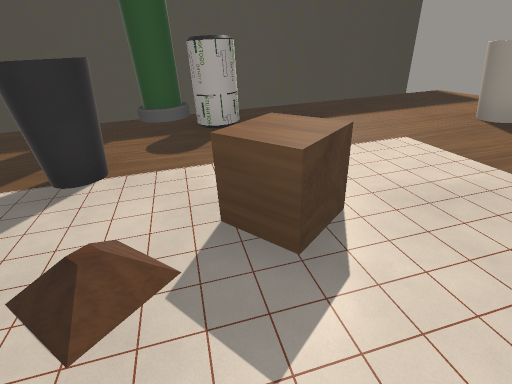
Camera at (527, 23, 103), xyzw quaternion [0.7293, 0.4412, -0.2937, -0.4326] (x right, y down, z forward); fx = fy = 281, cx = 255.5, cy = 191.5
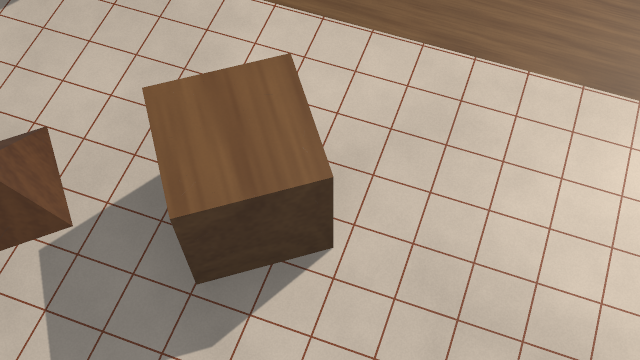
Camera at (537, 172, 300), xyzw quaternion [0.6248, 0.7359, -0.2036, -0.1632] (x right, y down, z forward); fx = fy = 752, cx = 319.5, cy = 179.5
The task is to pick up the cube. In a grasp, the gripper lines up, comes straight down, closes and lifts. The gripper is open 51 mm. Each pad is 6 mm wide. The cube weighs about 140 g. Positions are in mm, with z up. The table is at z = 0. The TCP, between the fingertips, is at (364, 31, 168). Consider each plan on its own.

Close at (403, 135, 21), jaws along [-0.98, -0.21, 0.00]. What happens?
A finger hits the cube on the way in.

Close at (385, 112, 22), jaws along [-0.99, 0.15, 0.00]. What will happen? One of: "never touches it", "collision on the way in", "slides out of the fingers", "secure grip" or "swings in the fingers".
collision on the way in

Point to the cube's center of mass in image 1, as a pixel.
(283, 174)
